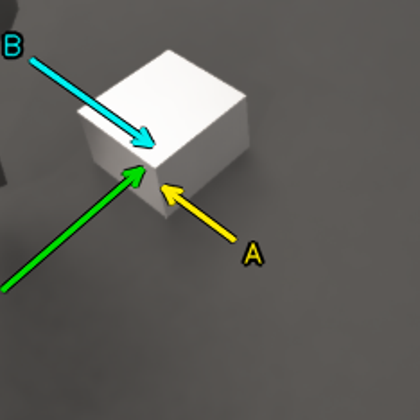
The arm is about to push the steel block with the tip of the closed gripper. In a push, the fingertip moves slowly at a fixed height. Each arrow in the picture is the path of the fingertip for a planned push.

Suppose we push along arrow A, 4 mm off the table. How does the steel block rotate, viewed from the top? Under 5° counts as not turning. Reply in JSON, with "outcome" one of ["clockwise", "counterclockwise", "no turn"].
{"outcome": "clockwise"}
